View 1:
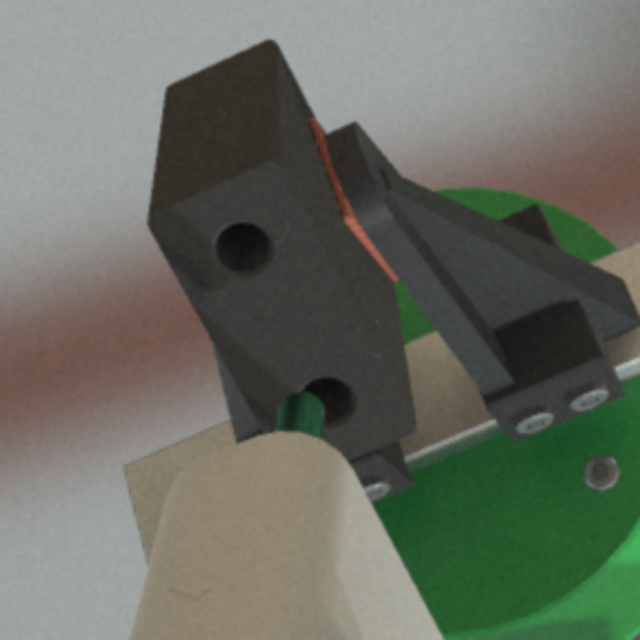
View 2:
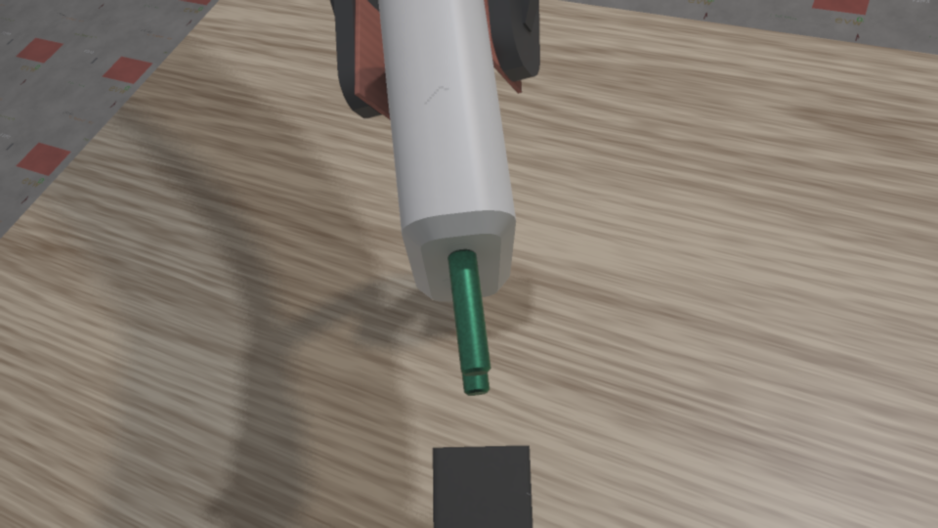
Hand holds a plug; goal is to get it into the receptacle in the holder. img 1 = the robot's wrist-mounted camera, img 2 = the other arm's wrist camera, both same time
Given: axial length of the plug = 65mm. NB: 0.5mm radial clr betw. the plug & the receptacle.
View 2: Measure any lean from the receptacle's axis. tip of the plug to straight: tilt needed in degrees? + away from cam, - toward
+2.0°
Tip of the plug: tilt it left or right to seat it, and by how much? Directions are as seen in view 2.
Left by 5.6°
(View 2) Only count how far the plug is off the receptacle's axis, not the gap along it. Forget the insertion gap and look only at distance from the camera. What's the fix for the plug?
Move it away from the camera.
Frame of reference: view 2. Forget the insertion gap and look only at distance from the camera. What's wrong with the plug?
Too close to the camera.
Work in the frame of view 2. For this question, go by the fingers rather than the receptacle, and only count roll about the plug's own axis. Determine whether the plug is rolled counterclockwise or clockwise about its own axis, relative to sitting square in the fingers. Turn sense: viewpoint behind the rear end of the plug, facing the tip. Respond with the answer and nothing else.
counterclockwise
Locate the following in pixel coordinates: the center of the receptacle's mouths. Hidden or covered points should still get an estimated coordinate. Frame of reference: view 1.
(285, 327)
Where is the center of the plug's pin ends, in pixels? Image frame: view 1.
(344, 488)
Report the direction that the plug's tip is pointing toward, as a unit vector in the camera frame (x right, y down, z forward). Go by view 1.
[0.08, -0.34, 0.94]
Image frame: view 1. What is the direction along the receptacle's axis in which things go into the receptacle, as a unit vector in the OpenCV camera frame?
[-0.03, -0.33, 0.94]
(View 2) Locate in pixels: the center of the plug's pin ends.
(476, 384)
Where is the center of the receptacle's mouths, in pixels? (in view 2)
(480, 451)
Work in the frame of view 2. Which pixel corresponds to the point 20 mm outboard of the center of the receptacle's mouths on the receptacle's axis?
(477, 333)
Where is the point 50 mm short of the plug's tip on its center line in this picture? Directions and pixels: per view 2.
(441, 98)
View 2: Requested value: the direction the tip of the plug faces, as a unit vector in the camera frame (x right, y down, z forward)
[0.12, 0.94, -0.31]
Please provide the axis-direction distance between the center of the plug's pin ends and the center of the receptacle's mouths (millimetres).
9 mm
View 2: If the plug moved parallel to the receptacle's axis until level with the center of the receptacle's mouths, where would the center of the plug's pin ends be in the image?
(478, 447)
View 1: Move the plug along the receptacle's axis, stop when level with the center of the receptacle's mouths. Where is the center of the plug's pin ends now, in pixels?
(340, 435)
